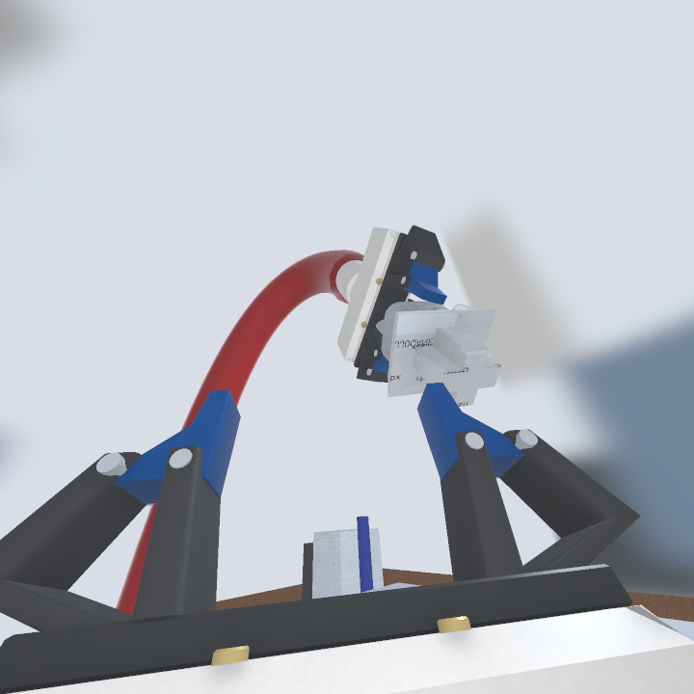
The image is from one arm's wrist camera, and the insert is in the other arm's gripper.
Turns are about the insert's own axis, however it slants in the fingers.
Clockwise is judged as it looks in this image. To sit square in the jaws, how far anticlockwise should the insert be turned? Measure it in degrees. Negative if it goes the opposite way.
-16
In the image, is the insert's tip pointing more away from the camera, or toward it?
Toward
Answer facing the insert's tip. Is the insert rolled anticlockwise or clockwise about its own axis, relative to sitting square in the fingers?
Anticlockwise
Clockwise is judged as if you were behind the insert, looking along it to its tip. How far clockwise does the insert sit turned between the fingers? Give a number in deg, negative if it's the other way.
16
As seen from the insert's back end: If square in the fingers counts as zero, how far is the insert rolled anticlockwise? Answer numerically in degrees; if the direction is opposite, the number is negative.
-16
